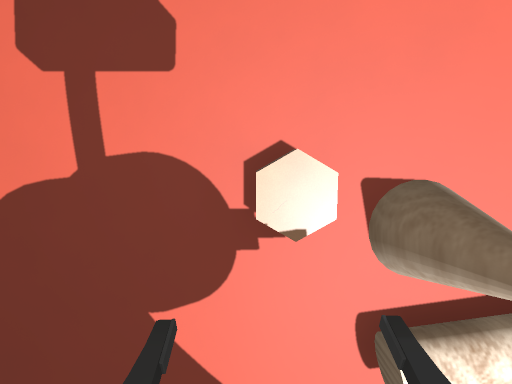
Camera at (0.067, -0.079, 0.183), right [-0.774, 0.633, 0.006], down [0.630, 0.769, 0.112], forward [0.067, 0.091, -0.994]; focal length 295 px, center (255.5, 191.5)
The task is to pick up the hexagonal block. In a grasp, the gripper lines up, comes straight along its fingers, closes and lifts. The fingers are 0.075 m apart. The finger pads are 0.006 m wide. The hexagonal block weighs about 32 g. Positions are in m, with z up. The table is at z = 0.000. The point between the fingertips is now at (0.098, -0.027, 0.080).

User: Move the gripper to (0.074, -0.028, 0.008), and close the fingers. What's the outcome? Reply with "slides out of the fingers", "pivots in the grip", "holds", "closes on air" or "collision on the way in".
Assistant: slides out of the fingers

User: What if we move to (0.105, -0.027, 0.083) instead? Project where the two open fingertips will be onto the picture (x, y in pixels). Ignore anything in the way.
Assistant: (158, 340) and (366, 337)

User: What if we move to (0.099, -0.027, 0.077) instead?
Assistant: (177, 320) and (375, 317)

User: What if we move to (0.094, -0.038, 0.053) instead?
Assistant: (183, 267) and (348, 264)

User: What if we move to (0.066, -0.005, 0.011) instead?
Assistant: (270, 254) and (395, 252)

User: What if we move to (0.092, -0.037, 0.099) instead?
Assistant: (155, 323) and (404, 319)

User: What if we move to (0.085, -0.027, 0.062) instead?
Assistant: (211, 280) and (386, 277)

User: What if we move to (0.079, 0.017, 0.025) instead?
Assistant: (279, 307) and (412, 305)
